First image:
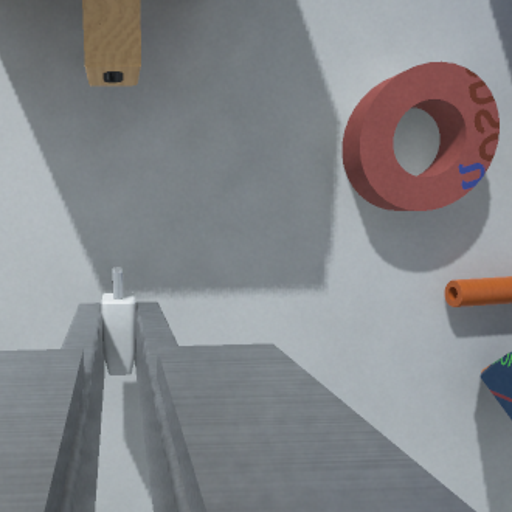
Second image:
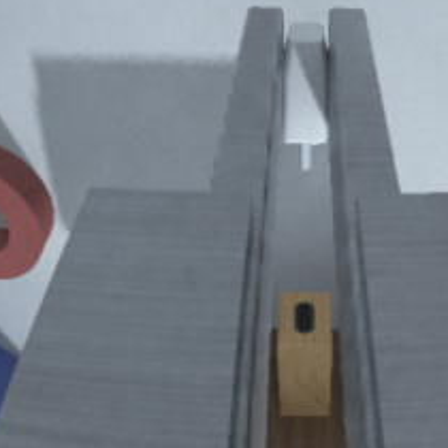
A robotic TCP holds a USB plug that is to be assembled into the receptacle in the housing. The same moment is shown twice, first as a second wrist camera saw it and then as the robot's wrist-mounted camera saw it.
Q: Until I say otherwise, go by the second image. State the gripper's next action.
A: It's lined up and straight, so push it straight in.
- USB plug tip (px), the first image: (117, 269)
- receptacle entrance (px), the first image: (113, 77)
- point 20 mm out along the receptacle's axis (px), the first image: (115, 168)
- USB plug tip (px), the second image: (304, 158)
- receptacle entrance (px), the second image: (304, 317)
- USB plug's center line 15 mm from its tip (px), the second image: (305, 89)
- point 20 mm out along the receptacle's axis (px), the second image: (304, 252)
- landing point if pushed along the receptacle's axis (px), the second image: (304, 317)
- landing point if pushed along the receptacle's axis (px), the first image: (112, 77)
